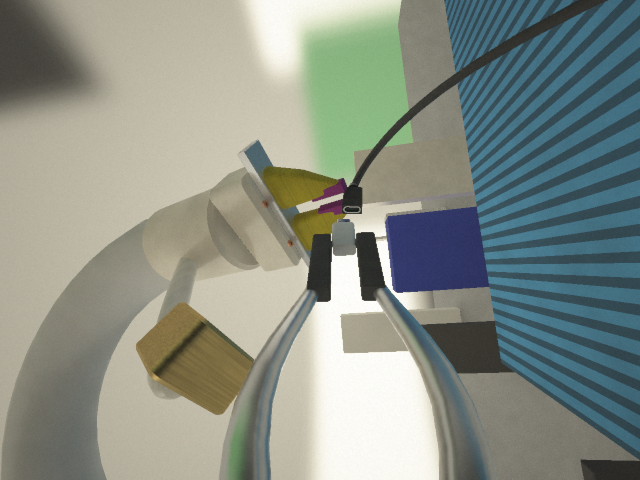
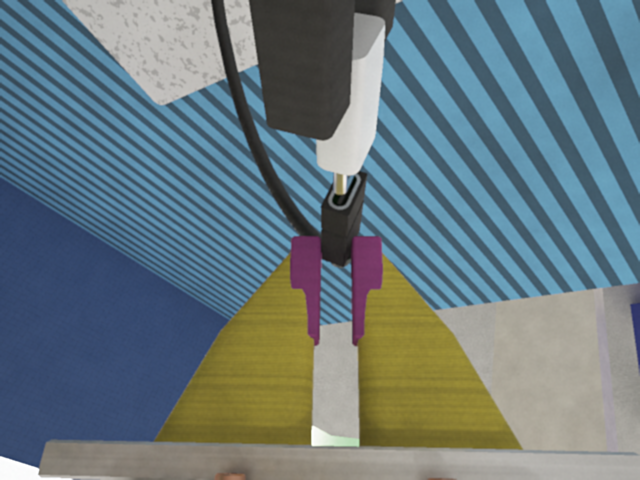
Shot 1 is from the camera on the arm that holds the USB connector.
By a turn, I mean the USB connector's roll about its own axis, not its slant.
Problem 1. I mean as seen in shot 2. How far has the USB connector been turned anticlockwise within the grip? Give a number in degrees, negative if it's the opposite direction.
0
